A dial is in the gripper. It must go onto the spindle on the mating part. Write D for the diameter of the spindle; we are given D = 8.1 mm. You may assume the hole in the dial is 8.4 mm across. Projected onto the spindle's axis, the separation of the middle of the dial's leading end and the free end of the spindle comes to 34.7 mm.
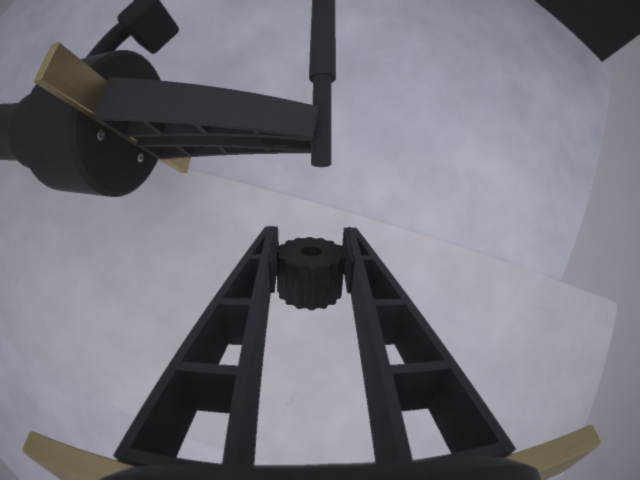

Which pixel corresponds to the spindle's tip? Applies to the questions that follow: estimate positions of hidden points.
(321, 164)
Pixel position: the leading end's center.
(311, 251)
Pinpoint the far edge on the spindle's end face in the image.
(321, 167)
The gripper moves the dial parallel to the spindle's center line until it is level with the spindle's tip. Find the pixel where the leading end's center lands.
(312, 163)
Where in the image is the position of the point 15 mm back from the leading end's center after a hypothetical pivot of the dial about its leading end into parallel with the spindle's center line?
(310, 290)
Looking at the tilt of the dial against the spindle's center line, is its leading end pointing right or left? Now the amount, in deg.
Right, 2 deg
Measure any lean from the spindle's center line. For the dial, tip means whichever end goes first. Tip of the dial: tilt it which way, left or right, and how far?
2° to the left
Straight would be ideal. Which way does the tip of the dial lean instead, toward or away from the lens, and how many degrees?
Toward the lens, 29°
